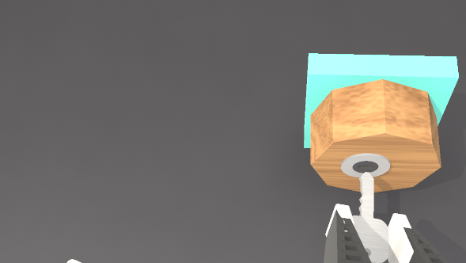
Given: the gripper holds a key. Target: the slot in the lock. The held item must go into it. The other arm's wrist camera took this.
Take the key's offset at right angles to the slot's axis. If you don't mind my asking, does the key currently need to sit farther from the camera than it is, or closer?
closer
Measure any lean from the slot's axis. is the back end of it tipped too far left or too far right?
left
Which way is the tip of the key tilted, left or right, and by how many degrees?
Right, 2 degrees
